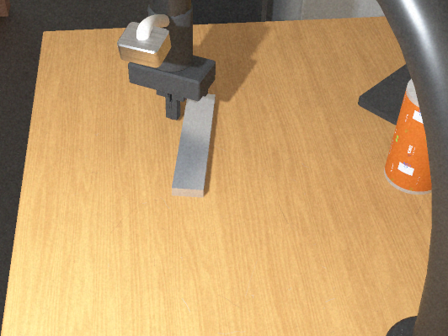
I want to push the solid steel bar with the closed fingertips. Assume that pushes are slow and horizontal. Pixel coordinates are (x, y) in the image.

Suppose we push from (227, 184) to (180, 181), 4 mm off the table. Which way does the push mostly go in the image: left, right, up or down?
left

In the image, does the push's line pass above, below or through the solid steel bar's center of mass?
Below it

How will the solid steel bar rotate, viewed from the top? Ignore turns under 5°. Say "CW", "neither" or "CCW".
CW
